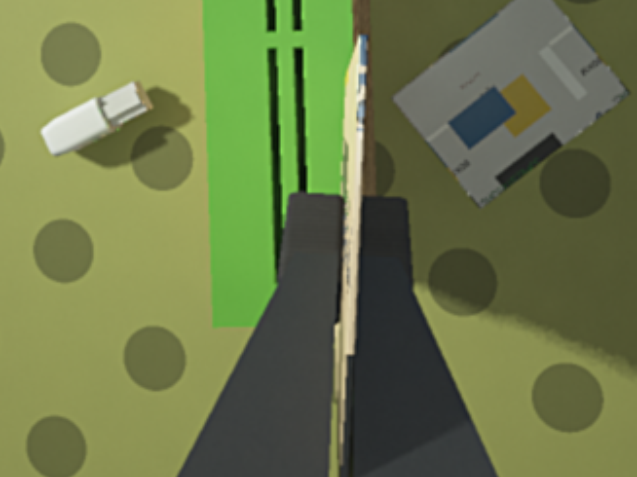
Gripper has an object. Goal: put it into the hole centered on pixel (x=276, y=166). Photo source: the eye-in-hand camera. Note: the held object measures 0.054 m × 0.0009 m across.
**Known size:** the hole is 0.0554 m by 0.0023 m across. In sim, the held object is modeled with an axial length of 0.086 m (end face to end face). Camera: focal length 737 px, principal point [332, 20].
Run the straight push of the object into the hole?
Not yet. Swing the object's rear end 6.8 deg down in the image, pivoting on its tip. Turn it 4.6 deg counterclockwise, as seen from its rear end. Shift the object 16 mm left and 5 mm up in the image. Then push it straight in.
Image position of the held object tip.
[342, 193]
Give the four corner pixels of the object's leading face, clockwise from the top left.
[346, 80], [349, 81], [339, 309], [335, 309]
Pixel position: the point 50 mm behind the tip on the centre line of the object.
[347, 225]
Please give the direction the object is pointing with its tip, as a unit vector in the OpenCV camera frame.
[0.00, 0.13, 0.99]
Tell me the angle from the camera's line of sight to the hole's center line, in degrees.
12.1 deg
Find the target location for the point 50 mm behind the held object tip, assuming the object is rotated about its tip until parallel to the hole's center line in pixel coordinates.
[339, 262]
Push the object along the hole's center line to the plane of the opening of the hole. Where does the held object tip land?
[343, 188]
